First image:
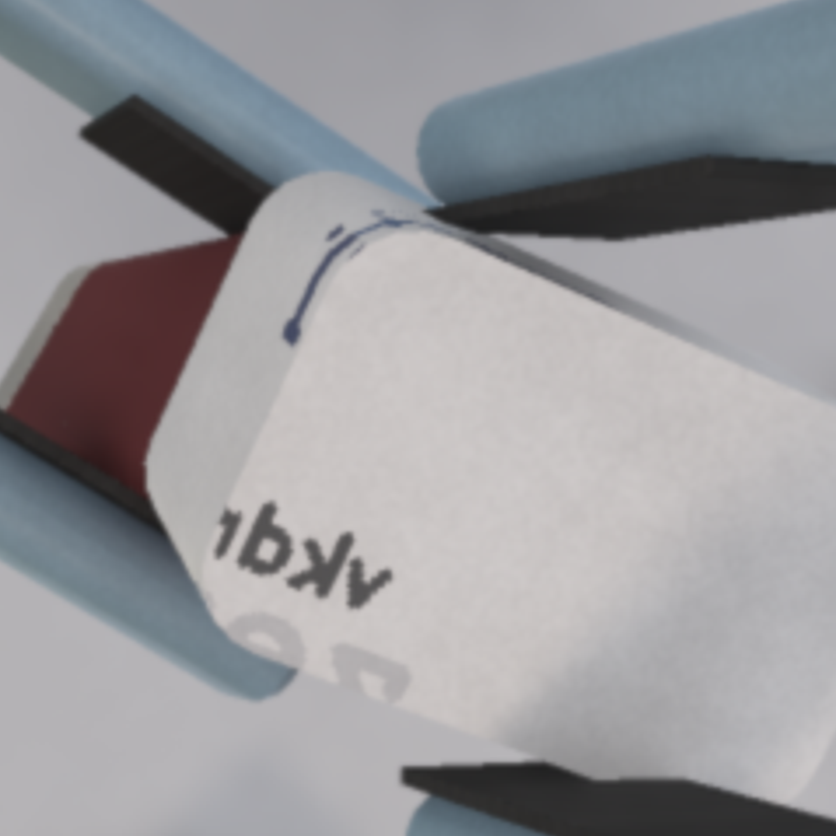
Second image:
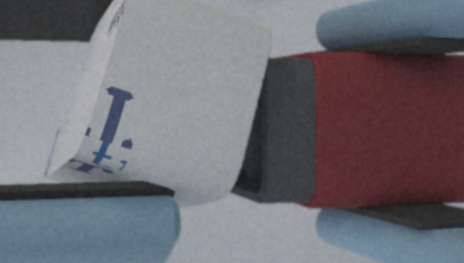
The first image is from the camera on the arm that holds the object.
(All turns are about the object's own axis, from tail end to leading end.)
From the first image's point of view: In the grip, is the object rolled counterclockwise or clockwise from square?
Clockwise

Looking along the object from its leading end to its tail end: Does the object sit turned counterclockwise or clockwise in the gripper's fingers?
Counterclockwise

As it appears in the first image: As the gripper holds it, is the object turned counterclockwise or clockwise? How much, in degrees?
21° clockwise
